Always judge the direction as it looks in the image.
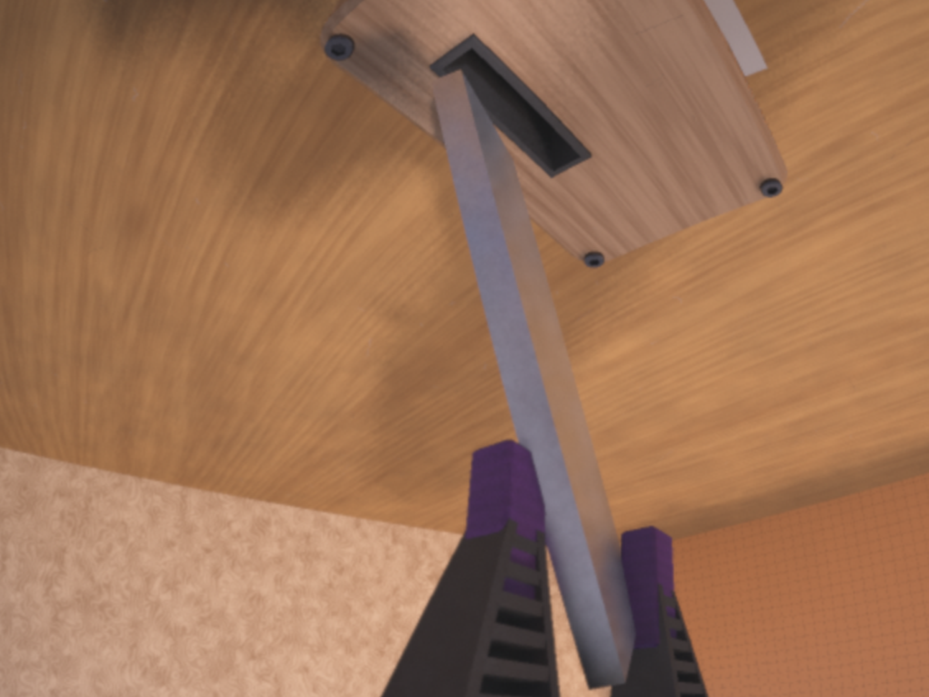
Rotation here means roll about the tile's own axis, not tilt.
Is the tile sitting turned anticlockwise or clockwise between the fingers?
Clockwise
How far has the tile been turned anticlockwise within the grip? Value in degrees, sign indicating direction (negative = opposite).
-21.1
